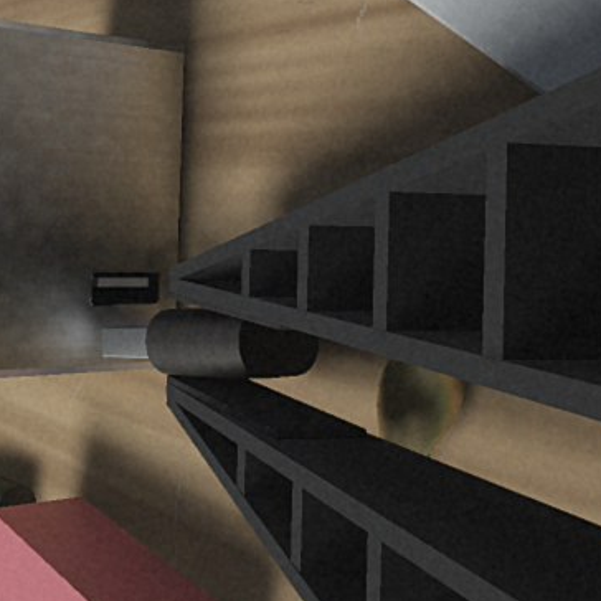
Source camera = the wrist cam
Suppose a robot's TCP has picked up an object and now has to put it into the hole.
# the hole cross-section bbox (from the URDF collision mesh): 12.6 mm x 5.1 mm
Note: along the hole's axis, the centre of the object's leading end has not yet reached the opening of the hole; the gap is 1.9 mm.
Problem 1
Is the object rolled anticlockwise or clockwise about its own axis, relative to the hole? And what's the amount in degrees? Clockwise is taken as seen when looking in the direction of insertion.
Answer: Anticlockwise, 0.5°
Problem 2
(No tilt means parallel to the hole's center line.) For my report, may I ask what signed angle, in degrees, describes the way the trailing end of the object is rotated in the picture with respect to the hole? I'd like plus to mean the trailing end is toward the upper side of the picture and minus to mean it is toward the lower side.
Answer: +7.1°
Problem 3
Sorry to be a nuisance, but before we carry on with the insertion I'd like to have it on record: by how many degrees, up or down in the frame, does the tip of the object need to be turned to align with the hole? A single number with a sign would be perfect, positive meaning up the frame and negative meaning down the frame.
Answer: +7.1°
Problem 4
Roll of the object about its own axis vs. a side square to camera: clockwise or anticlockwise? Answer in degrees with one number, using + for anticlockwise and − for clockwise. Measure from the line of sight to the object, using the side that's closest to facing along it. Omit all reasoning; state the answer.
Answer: 3.1
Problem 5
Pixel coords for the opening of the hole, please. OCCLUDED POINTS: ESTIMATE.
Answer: (126, 288)
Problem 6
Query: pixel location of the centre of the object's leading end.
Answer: (132, 340)
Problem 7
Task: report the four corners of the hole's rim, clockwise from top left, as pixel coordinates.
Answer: (93, 272), (158, 272), (157, 304), (91, 305)
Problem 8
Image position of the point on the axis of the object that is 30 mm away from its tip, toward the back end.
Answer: (275, 341)
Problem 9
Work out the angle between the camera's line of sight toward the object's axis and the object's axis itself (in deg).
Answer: 37.4°
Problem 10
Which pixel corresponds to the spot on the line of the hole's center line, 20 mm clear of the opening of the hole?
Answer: (210, 300)
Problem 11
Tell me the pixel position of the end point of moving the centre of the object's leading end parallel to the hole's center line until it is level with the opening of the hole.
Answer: (125, 338)
